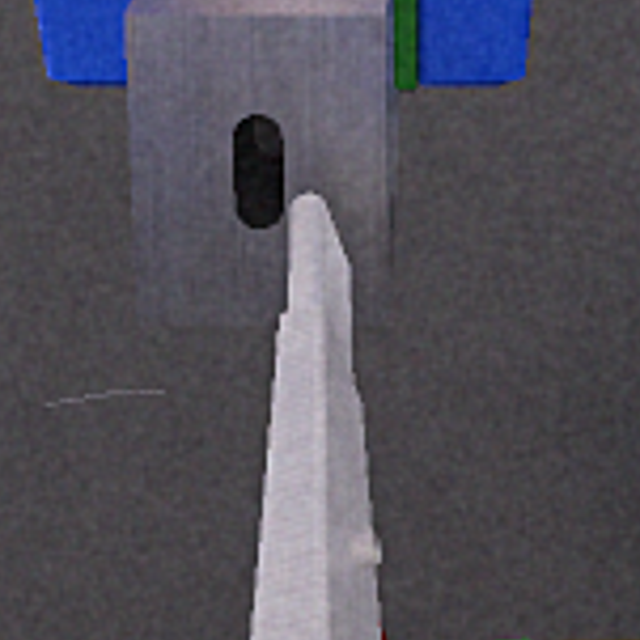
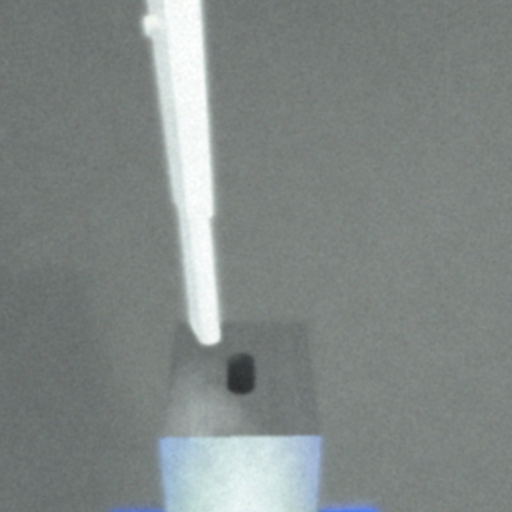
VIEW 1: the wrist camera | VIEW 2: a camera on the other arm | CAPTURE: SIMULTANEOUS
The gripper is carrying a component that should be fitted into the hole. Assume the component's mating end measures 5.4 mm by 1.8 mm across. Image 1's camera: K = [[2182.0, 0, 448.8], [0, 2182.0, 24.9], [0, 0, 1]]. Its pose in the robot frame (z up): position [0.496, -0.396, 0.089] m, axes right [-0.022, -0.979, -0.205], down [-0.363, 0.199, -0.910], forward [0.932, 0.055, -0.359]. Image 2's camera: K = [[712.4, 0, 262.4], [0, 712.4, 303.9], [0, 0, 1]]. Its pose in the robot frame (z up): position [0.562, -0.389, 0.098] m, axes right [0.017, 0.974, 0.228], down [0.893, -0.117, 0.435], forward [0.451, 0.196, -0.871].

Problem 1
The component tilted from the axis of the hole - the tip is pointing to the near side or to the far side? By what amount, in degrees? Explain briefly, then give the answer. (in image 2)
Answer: Tip at (204, 331)
20 mm back along its center line: (182, 104)
If it were straight, that would be at (194, 111)
The difference has a component of 10.0 px to the far side
At about 3.87 px/mm, that's 10.0 / 3.87 = 2.6 mm
Its back end leans asin(2.6 / 20) = 7° that way, so its tip points to the near side
Answer: Near side, 7°
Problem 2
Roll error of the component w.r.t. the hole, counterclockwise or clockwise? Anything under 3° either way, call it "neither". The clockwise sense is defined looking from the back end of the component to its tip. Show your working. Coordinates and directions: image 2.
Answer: Across its tip, its midline runs from (195, 333) to (214, 329)
Matched to the hole, that would run from (194, 332) to (214, 331)
So it's rolled about 17° counterclockwise
Answer: Counterclockwise
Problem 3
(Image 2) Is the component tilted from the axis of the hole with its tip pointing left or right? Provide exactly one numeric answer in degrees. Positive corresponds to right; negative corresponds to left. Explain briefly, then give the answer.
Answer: Tip at (204, 331)
20 mm back along its center line: (182, 104)
If it were straight, that would be at (194, 111)
The difference has a component of 12.8 px left
At about 13.08 px/mm, that's 12.8 / 13.08 = 1.0 mm
Its back end leans asin(1.0 / 20) = 3° that way, so its tip points right
Answer: +3
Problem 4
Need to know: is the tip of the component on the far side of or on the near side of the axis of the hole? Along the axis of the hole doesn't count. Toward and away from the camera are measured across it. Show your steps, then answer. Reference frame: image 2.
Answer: Image 2: tip at (204, 331), hole at (240, 373)
Image 1: tip at (320, 238), hole at (258, 172)
Let g be the gap along the axis, d the offset away from image 2's camera, and s the offset to the right in image 2
s ≈ -3.1 mm
In image 2 it looks 3.8 mm out along the axis: 0.79 g + 0.61 d + 0.02 s = 3.8
In image 1 it looks 2.5 mm out along the axis: 0.35 g + 0.9 d + 0.27 s = 2.5
Solving: g = 2.9 mm, d = 2.6 mm
Answer: Far side
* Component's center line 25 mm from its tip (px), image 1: (322, 547)
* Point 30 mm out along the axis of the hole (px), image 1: (193, 445)
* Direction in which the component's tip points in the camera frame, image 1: [-0.06, -0.40, 0.92]
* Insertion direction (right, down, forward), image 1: [0.00, -0.28, 0.96]
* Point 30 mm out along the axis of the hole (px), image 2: (235, 16)
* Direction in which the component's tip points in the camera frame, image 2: [0.05, 0.91, 0.42]
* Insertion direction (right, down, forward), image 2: [0.00, 0.85, 0.53]
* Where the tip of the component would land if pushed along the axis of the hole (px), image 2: (205, 357)
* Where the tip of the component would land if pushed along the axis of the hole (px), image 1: (323, 217)
